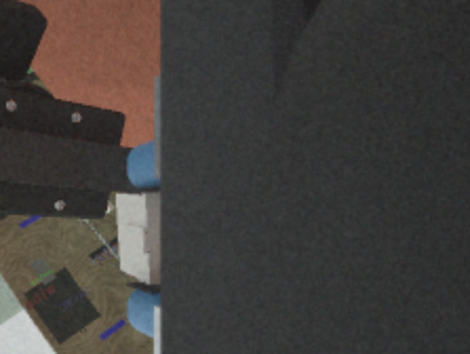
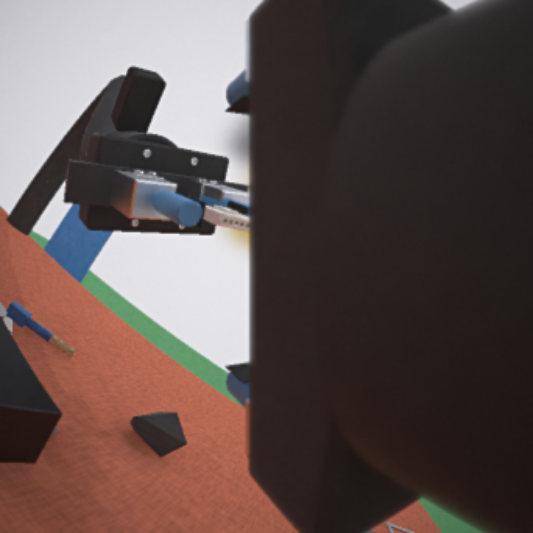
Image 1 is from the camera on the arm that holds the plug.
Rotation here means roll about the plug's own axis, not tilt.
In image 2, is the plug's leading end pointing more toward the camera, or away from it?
toward
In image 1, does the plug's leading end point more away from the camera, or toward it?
away
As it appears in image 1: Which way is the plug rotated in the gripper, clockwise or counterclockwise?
counterclockwise
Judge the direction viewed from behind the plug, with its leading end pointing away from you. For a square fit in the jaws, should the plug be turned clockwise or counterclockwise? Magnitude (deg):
5.9 degrees clockwise
